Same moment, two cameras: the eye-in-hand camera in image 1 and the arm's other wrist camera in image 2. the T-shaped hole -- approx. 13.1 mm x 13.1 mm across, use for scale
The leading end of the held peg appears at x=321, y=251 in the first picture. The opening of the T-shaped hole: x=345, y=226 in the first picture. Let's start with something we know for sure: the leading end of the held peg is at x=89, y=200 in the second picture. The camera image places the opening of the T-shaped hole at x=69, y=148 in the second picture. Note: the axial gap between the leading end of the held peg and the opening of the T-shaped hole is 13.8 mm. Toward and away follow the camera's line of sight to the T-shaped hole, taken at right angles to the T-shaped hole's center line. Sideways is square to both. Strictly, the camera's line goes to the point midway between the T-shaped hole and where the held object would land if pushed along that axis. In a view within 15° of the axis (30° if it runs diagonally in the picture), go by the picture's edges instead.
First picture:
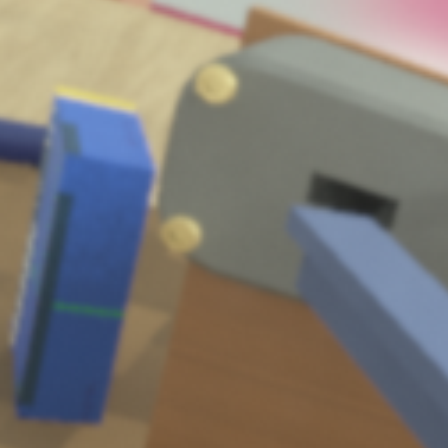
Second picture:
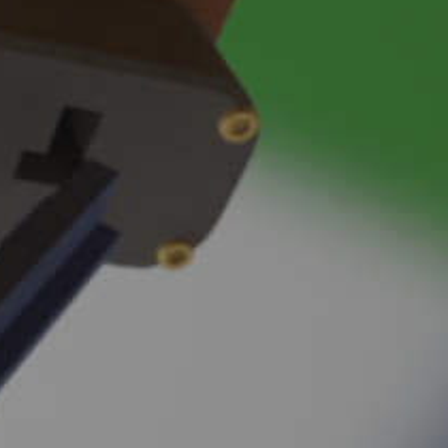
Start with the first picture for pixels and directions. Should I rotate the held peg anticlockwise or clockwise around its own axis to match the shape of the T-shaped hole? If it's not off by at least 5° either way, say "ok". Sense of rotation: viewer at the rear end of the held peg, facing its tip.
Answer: ok
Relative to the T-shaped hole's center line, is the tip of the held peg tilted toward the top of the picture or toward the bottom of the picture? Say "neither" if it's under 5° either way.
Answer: Up
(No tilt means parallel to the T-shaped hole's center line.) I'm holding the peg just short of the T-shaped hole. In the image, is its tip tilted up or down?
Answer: Up
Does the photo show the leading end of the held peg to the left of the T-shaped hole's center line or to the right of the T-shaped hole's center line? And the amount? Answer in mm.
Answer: 0.2 mm left
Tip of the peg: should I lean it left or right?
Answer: Right.
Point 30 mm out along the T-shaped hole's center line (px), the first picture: x=291, y=287
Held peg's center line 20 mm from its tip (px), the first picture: x=375, y=311
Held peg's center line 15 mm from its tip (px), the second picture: x=47, y=245
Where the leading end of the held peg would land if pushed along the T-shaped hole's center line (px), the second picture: x=70, y=149
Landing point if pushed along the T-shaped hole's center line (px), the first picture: x=343, y=225
